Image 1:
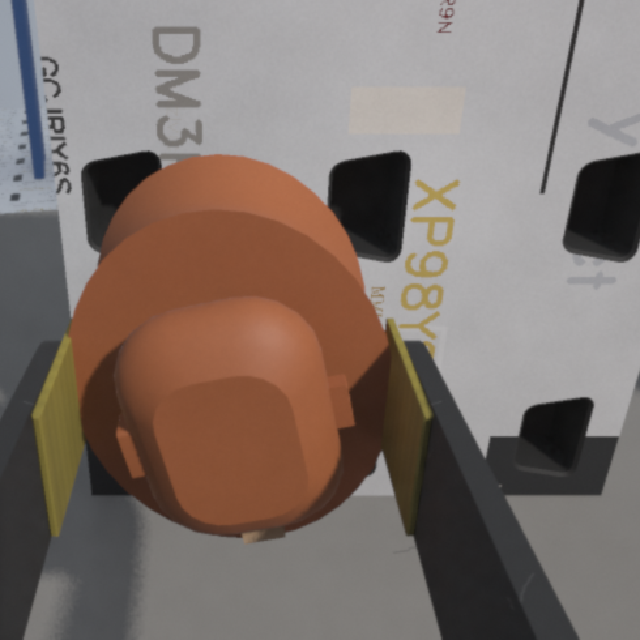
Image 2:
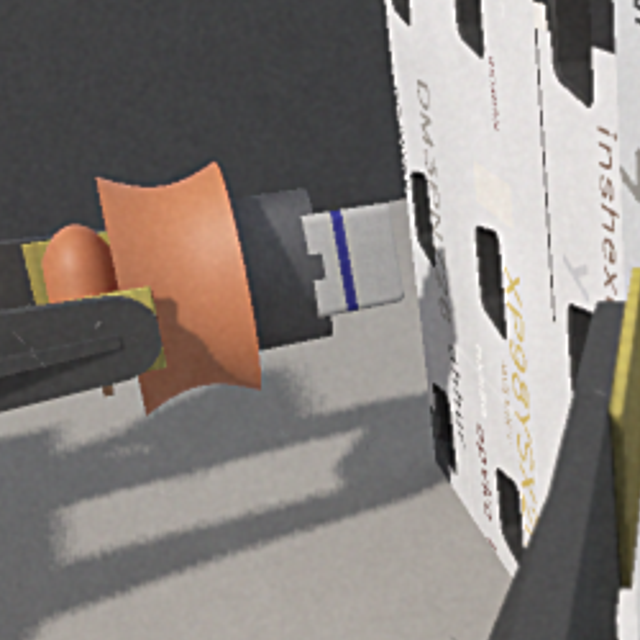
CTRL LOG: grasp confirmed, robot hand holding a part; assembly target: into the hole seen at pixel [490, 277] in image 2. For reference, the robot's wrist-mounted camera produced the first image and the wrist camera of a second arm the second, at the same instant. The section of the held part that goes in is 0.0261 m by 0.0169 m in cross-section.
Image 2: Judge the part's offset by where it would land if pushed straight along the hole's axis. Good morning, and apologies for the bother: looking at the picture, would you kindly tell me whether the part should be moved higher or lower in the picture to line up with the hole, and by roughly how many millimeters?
Lower, by 11.6 mm

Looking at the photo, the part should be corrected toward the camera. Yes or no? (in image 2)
Yes

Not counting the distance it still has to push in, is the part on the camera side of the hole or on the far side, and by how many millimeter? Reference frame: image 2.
On the far side, 30.6 mm.
